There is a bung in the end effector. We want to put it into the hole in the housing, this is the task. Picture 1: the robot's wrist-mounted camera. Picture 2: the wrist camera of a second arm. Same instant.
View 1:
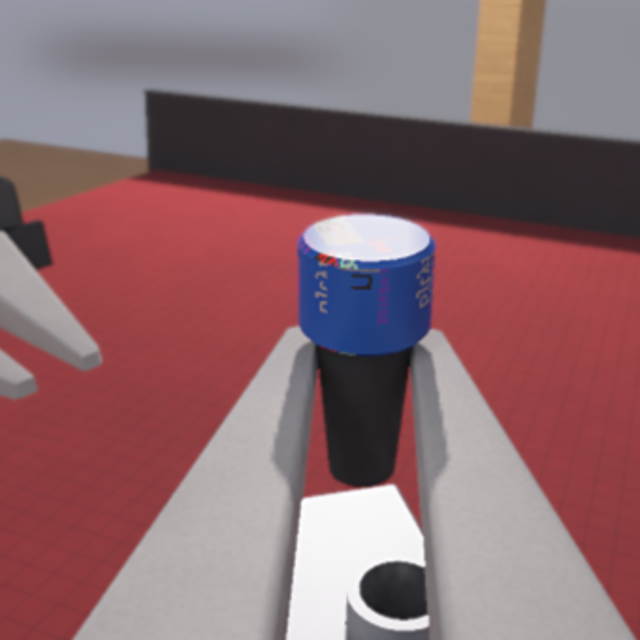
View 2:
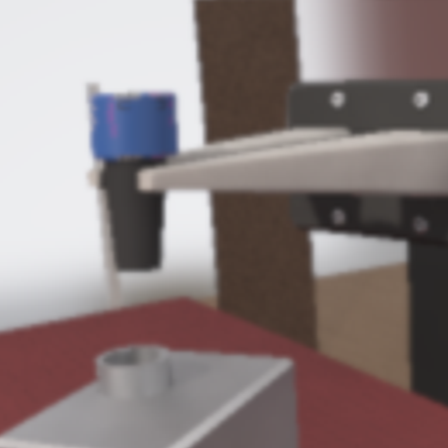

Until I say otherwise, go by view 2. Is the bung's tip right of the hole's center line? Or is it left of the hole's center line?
Right
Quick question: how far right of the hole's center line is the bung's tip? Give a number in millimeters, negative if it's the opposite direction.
4
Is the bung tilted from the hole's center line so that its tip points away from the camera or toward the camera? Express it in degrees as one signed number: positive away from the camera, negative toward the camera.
-1
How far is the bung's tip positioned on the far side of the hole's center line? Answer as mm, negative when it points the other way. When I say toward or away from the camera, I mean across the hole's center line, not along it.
-8
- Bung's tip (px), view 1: (362, 466)
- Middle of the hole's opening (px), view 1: (400, 589)
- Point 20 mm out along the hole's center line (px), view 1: (406, 499)
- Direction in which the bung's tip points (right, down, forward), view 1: [-0.03, 0.93, 0.38]
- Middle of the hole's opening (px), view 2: (132, 356)
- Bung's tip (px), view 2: (138, 268)
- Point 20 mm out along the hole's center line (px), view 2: (125, 285)
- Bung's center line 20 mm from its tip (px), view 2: (136, 191)
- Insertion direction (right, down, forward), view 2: [0.08, 0.95, 0.31]
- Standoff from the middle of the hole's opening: 25 mm
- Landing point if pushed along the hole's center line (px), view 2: (148, 363)
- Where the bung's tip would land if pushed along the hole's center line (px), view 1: (356, 581)
